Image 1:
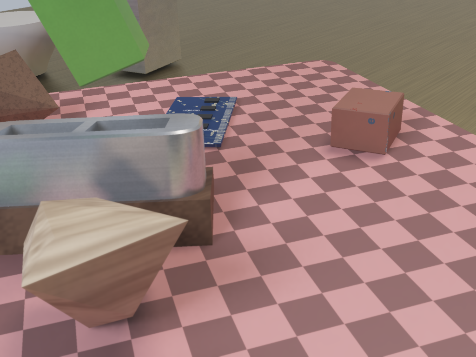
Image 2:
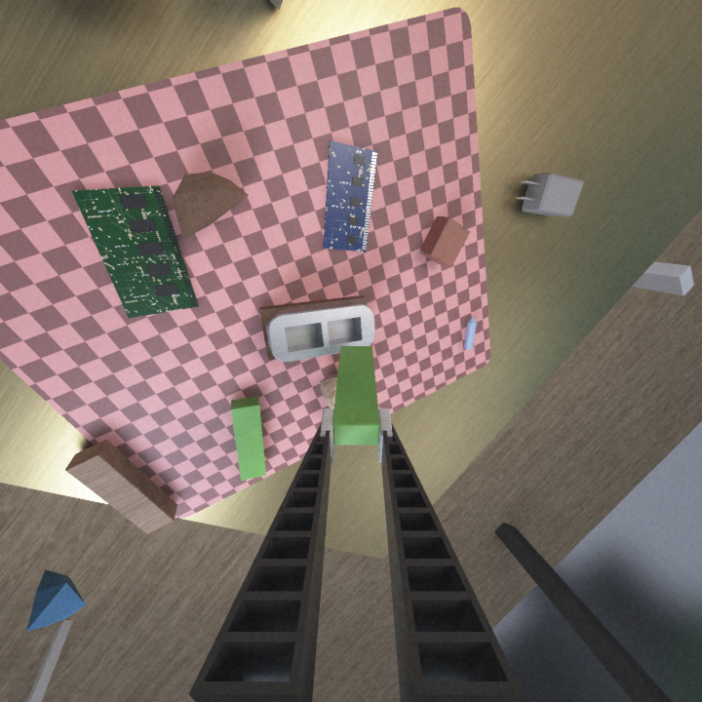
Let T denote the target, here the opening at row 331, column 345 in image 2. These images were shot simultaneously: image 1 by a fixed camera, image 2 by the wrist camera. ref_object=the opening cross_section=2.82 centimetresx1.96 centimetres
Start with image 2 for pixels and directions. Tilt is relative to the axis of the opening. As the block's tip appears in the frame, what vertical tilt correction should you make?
Tip tilted down

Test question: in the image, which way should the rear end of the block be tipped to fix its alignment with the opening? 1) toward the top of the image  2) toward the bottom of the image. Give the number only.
1
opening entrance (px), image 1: (129,124)
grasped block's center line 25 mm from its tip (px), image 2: (356,372)
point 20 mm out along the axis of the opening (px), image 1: (123,69)
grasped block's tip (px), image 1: (116,67)

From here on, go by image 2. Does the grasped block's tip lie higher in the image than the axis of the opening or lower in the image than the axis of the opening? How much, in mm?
13.8 mm lower
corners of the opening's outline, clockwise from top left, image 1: (84,131), (97,121), (170,117), (164,128)
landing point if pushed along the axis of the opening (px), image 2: (347,347)

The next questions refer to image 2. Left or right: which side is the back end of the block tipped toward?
Left
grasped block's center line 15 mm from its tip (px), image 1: (93,25)
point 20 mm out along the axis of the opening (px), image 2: (353,335)
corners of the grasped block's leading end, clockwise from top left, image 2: (341,346), (371,346), (370,361), (341,361)
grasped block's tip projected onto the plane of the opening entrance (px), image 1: (123,132)
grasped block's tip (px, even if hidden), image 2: (356,354)
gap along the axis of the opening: 22.1 mm

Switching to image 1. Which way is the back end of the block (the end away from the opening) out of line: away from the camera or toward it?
Toward it

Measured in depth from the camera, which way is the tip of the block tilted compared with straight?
Away from the camera
